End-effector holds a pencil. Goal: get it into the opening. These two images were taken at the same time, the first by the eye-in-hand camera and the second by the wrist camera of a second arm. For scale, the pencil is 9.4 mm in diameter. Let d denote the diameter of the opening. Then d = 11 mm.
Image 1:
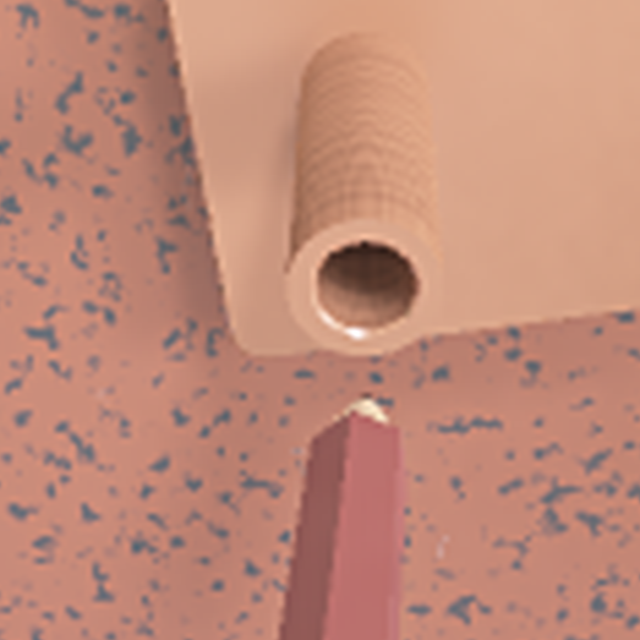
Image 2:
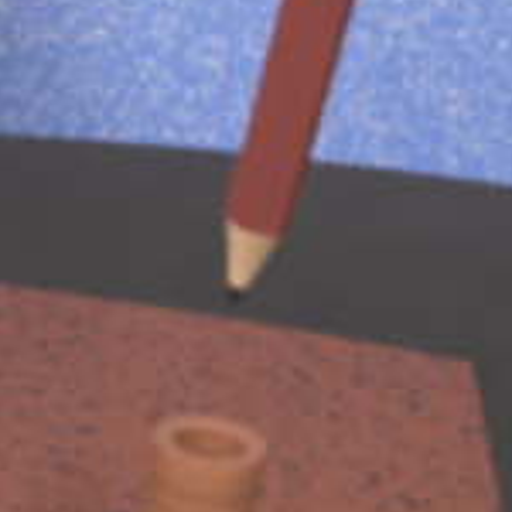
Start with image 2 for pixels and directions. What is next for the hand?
Swing the pencil's rear end 8 degrees left and 7 degrees to the far side, pivoting on its leading end. Then slide it straight in.
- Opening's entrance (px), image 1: (365, 288)
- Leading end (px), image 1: (365, 399)
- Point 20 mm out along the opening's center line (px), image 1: (365, 394)
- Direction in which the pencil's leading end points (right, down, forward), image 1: [-0.01, -0.21, 0.98]
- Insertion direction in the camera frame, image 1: [-0.05, -0.37, 0.93]
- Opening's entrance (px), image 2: (210, 440)
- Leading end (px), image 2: (232, 303)
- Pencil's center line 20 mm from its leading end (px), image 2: (269, 174)
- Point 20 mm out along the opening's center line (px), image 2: (228, 313)
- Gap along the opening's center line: 22 mm
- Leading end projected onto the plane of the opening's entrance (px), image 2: (212, 442)
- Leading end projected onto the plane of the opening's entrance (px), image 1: (365, 283)

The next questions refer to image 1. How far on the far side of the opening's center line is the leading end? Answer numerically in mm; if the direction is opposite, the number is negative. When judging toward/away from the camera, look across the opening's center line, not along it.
-1
